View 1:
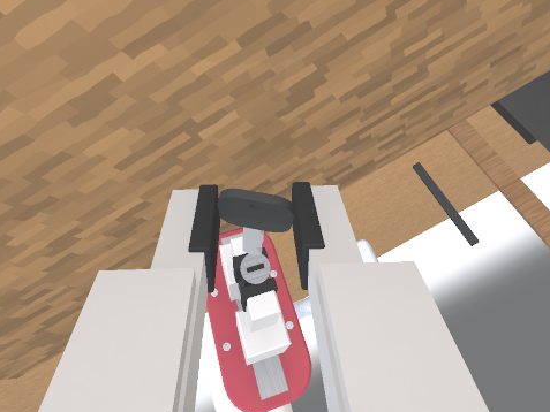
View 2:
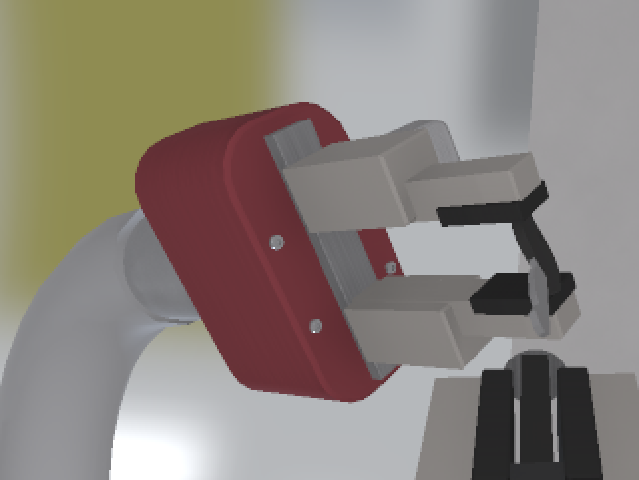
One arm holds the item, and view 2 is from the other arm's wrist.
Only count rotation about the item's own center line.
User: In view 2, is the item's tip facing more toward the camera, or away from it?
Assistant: toward
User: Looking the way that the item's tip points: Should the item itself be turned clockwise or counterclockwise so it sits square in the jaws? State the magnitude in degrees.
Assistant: 12 deg counterclockwise
